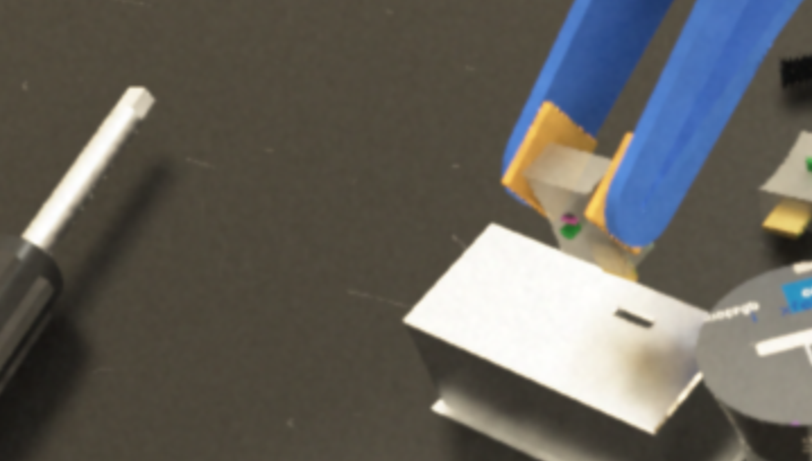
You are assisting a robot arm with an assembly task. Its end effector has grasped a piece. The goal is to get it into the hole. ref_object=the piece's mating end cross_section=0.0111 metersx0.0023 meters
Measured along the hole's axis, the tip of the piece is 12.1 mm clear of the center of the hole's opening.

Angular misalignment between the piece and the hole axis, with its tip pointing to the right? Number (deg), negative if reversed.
5

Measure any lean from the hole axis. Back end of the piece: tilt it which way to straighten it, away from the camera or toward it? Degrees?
Toward the camera, 5°

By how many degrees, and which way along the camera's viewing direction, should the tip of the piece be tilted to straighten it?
5° away from the camera

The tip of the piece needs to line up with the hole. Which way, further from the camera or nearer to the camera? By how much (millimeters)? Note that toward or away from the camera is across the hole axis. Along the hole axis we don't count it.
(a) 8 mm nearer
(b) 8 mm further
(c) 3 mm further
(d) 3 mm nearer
d

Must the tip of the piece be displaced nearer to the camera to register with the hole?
Yes

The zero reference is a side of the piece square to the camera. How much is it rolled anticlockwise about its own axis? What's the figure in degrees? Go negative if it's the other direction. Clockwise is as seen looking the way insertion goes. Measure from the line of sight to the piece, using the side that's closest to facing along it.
34
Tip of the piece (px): x=620, y=274
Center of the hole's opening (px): x=633, y=316
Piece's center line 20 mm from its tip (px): x=590, y=214
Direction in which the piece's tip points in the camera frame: [0.28, 0.69, 0.67]
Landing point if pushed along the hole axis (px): x=632, y=308
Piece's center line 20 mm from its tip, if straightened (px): x=598, y=216
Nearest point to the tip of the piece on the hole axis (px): x=620, y=282
